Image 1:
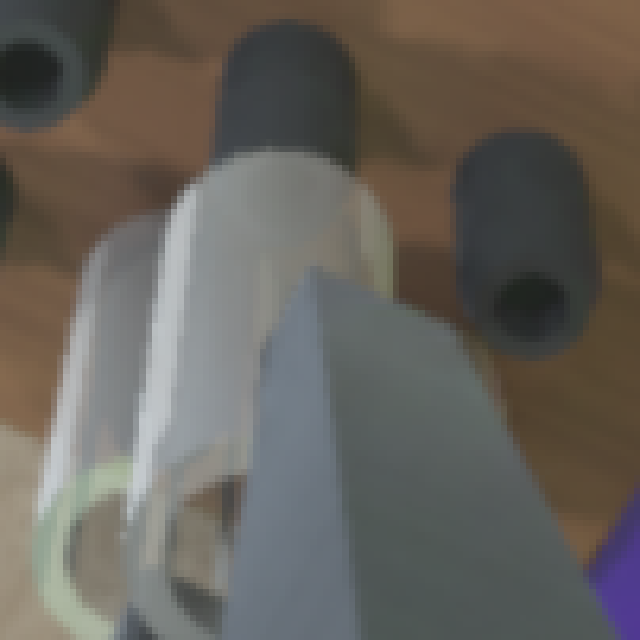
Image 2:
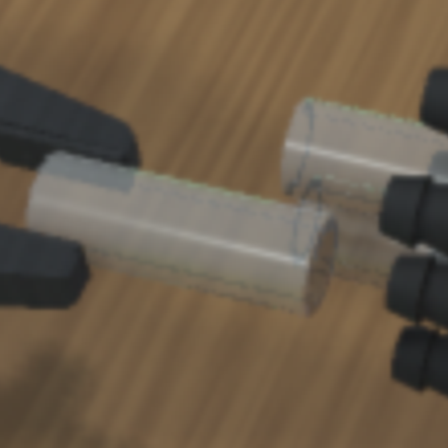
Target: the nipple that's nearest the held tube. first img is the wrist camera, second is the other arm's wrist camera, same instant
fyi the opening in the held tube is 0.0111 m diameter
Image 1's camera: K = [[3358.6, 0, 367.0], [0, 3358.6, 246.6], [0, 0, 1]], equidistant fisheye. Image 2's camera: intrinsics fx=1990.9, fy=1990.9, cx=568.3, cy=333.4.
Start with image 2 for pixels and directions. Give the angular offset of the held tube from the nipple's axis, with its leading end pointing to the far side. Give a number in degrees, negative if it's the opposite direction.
0

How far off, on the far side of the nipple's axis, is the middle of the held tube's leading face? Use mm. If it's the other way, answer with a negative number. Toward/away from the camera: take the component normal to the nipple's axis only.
0

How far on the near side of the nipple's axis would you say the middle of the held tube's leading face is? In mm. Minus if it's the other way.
0
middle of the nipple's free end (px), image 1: (282, 193)
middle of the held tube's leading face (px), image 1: (278, 254)
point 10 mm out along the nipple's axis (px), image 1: (279, 250)
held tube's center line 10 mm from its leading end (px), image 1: (275, 316)
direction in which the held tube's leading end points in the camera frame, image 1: [0.00, -0.40, 0.92]
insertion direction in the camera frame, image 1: [0.00, -0.40, 0.92]
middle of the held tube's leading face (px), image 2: (322, 266)
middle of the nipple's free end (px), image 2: (393, 282)
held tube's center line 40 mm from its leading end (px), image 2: (65, 206)
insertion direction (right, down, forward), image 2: [0.97, 0.23, -0.10]
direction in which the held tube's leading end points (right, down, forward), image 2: [0.97, 0.23, -0.10]
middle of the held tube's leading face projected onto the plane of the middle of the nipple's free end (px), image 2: (393, 282)
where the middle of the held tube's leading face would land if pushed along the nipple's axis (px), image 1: (282, 193)
